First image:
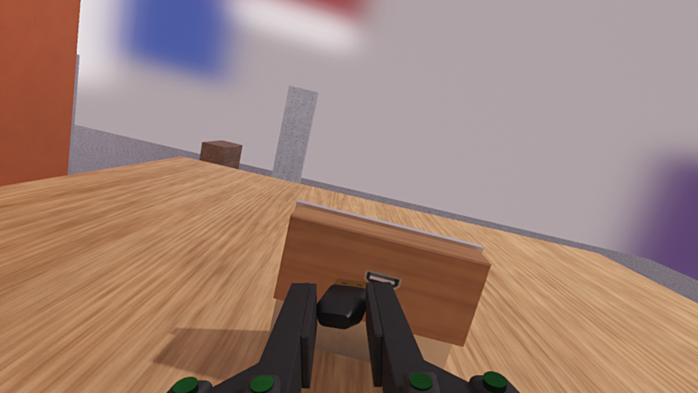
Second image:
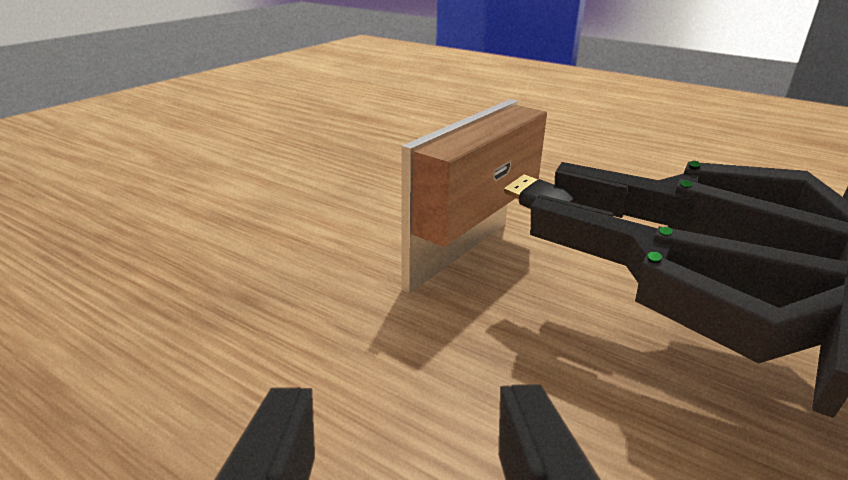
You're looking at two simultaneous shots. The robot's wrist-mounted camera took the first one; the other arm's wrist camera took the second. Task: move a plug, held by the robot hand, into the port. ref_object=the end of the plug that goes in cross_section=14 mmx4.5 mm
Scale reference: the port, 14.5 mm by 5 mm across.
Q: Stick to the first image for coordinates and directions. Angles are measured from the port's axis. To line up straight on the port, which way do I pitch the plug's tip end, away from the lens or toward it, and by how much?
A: Toward the lens, 2°

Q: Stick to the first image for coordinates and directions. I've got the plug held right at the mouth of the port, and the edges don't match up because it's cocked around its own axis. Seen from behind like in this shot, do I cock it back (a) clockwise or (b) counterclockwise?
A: a

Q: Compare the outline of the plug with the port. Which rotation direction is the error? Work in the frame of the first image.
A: Counterclockwise

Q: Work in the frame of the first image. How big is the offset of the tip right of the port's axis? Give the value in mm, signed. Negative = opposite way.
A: -11.7

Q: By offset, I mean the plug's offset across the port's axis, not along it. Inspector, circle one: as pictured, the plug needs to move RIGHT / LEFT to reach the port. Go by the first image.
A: Right

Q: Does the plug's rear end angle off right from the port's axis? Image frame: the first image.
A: no

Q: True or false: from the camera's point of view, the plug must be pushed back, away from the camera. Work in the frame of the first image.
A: True
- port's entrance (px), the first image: (382, 280)
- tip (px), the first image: (354, 285)
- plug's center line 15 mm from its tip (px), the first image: (345, 301)
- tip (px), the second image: (513, 185)
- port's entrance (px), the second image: (502, 171)
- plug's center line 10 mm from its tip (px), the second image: (531, 192)
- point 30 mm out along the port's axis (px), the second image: (559, 187)
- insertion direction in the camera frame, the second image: [-0.79, -0.31, 0.52]
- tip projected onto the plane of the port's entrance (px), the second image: (489, 177)
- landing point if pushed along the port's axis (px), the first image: (356, 272)

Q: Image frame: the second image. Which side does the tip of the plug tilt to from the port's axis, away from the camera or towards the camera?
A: away

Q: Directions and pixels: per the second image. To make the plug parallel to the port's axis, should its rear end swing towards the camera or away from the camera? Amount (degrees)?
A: 9 degrees away
